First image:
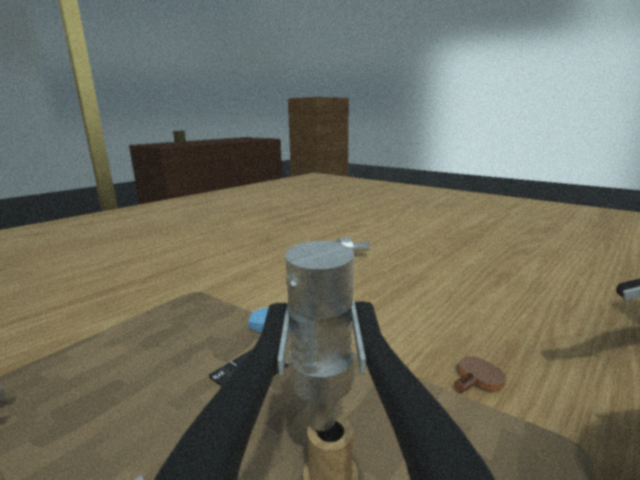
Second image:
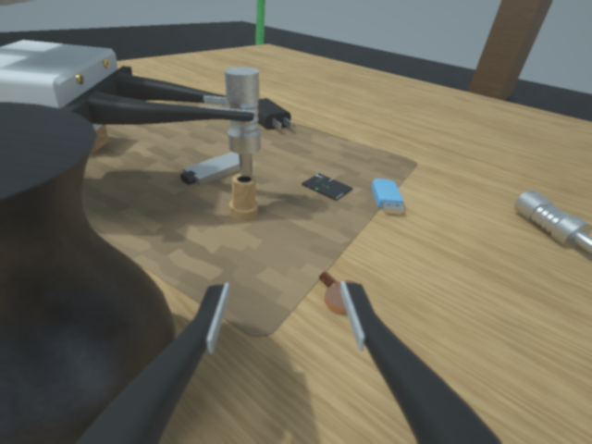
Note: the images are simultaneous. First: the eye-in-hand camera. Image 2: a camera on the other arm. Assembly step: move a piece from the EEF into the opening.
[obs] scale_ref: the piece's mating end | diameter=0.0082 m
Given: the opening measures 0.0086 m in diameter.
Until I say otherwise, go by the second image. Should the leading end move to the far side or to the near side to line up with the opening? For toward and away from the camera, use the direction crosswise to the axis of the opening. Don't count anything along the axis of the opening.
near side
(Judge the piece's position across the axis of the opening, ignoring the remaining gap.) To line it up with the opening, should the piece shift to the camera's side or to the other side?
the camera's side
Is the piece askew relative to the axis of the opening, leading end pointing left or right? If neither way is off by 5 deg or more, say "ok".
ok
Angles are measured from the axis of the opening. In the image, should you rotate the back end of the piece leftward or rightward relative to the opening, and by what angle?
Rightward, 3.3°
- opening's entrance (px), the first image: [330, 430]
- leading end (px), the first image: [322, 421]
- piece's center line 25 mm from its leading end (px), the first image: [321, 361]
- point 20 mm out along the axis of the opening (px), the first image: [329, 380]
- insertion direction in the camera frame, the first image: [0.01, 0.95, 0.32]
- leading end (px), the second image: [246, 173]
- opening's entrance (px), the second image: [244, 179]
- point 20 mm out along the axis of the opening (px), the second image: [244, 149]
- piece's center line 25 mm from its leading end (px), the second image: [244, 135]
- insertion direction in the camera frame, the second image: [-0.08, 0.81, 0.58]
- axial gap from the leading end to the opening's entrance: 2.6 mm
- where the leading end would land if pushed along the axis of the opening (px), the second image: [246, 177]
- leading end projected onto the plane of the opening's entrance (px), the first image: [323, 428]
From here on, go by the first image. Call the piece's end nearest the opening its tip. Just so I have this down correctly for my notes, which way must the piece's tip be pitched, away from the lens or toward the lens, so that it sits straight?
Toward
